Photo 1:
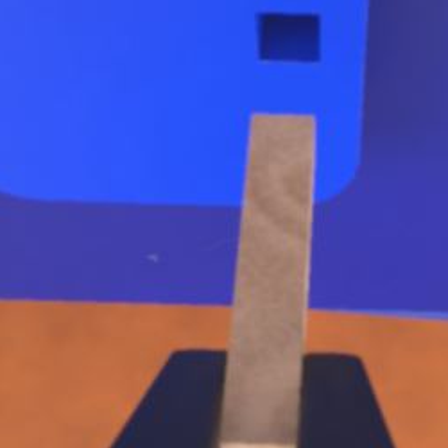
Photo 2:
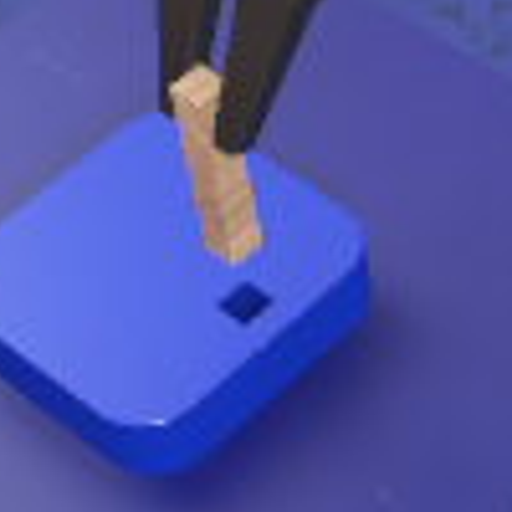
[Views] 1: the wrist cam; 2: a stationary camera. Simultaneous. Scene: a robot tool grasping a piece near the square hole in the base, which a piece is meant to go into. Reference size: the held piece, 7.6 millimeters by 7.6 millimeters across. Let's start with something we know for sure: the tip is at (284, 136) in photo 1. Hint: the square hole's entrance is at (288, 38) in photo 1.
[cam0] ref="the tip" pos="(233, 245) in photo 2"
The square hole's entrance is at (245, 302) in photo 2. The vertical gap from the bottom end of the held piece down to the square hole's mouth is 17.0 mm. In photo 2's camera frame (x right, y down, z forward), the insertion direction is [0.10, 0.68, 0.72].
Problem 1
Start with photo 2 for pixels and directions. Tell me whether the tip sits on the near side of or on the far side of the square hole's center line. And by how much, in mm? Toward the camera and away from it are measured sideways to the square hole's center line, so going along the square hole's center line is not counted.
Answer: 0 mm
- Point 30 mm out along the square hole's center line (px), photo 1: (275, 220)
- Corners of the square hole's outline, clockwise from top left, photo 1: (255, 12), (319, 14), (319, 63), (258, 61)
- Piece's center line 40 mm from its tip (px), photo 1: (262, 429)
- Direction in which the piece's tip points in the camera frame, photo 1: [0.03, -0.88, 0.48]
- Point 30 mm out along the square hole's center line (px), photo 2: (222, 199)
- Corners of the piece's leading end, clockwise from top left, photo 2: (205, 248), (234, 225), (261, 243), (233, 267)
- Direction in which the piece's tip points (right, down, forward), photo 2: [0.10, 0.69, 0.72]
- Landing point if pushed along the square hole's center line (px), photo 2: (246, 303)
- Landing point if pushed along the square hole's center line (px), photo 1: (290, 39)
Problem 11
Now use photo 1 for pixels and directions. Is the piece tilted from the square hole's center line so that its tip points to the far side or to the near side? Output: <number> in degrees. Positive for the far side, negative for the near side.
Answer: 0
